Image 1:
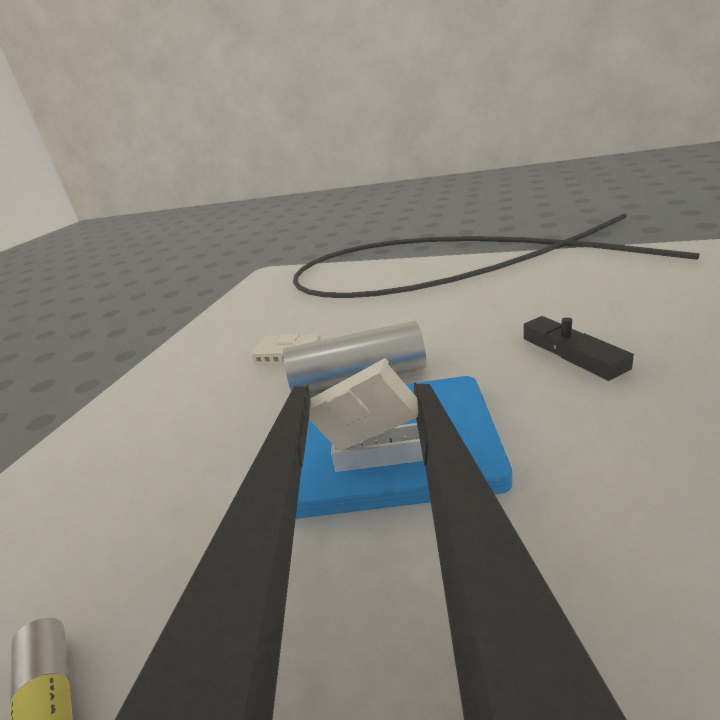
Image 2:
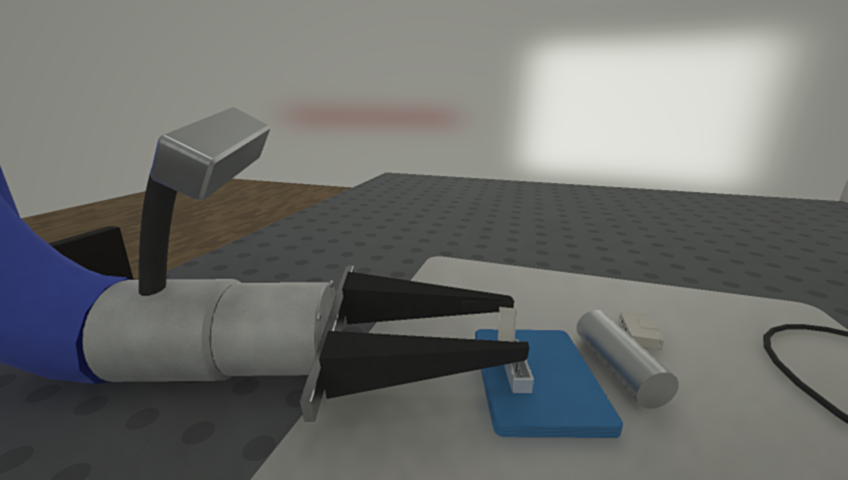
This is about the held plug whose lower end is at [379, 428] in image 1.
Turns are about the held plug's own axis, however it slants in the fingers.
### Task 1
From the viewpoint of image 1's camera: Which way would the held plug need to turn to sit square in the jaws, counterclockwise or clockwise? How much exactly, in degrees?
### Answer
Counterclockwise, 20°
